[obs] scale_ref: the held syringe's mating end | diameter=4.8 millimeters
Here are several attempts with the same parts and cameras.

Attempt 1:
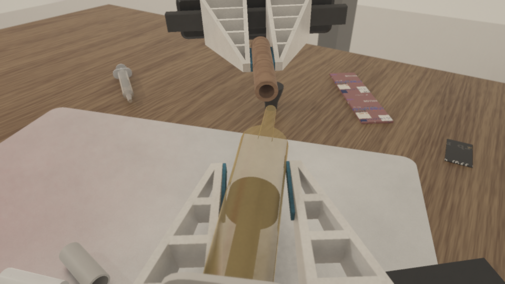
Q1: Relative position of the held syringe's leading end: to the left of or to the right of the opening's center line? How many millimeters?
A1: right, 1 mm
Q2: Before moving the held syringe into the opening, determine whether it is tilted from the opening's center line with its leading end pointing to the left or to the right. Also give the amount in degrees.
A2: right, 10°
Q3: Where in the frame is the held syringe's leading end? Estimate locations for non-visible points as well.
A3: x=270, y=109

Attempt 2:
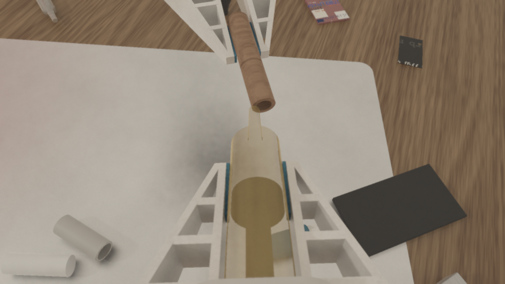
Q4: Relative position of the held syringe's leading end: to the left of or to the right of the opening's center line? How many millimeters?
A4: left, 4 mm
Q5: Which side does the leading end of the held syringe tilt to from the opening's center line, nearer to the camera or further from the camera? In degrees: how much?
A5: further, 26°
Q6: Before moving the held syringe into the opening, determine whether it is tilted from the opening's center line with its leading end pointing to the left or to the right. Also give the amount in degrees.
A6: right, 7°
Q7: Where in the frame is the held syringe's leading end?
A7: x=254, y=110

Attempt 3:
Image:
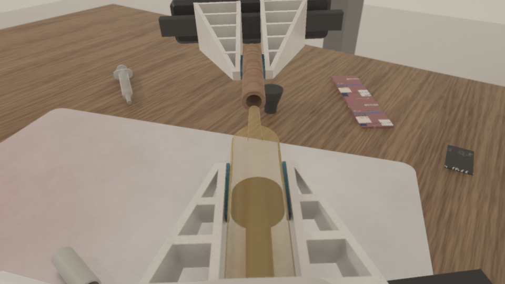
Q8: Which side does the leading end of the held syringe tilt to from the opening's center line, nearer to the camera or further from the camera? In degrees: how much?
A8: 0°
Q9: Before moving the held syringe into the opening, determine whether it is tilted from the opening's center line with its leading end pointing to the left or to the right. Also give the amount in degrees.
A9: 0°
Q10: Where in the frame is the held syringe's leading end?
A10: x=254, y=110

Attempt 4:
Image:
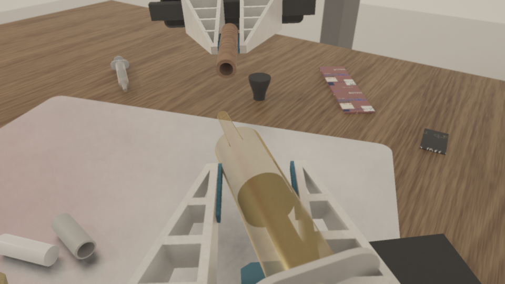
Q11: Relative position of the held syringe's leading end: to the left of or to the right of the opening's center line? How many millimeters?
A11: 0 mm
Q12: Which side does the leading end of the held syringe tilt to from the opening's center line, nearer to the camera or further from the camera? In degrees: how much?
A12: further, 5°
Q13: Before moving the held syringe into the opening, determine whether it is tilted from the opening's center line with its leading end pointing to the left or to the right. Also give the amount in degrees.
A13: left, 17°
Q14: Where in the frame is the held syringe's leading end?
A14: x=222, y=115

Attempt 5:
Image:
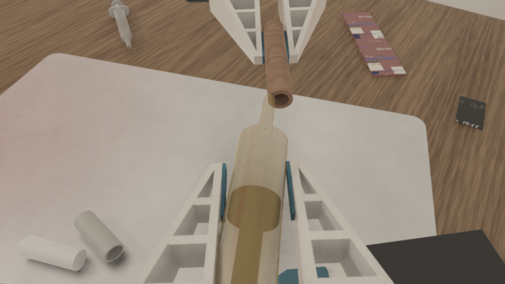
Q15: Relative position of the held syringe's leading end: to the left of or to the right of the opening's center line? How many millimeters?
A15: left, 4 mm
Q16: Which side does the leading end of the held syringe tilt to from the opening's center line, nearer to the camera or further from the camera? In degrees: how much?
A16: further, 4°
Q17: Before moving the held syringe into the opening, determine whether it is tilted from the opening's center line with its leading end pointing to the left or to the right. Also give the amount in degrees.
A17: right, 8°
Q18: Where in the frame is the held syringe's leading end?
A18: x=269, y=98

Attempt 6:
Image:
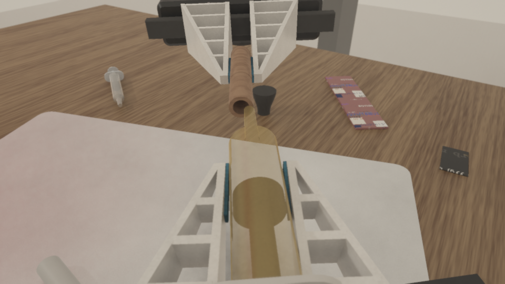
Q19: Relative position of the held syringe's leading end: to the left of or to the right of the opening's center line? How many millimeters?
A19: right, 3 mm
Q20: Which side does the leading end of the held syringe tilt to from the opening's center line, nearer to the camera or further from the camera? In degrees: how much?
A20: 0°
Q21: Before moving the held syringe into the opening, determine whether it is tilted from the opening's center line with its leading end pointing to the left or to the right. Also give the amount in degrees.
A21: left, 2°
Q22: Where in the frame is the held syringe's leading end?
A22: x=249, y=110

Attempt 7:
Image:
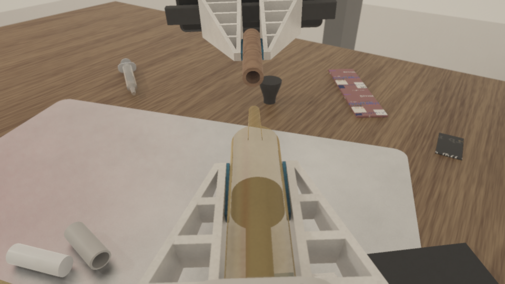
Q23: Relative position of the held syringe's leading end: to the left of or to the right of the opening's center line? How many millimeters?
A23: 0 mm
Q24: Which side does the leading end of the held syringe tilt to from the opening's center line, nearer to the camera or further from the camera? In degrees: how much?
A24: 0°
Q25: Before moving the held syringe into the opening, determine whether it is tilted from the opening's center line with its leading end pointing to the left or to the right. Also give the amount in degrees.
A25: 0°
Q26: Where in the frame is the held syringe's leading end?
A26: x=254, y=110

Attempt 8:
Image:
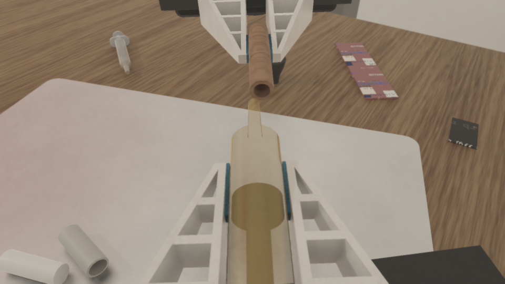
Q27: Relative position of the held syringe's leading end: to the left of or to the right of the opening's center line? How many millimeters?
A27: left, 3 mm
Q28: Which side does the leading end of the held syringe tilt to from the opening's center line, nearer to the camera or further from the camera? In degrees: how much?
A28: 0°
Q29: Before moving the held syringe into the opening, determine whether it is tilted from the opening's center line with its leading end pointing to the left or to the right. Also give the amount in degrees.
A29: 0°
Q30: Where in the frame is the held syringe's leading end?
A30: x=253, y=102
